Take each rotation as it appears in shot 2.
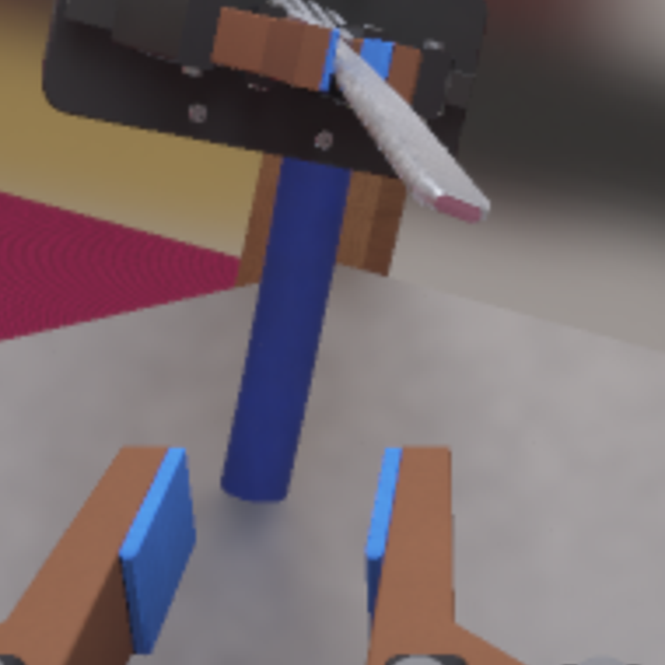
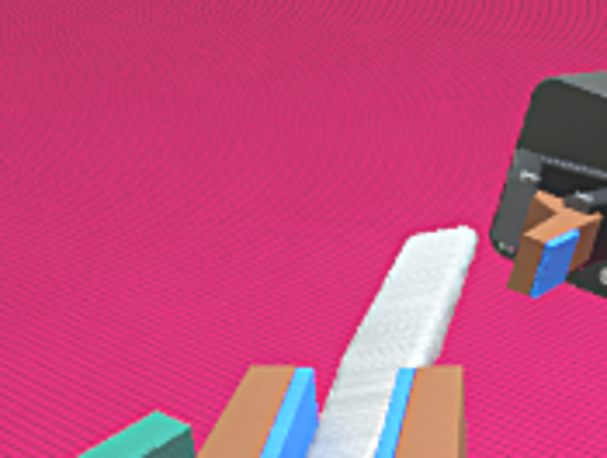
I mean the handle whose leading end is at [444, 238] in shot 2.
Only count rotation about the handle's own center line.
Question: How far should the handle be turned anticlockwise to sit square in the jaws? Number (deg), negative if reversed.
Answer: -10
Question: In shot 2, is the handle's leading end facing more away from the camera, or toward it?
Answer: away
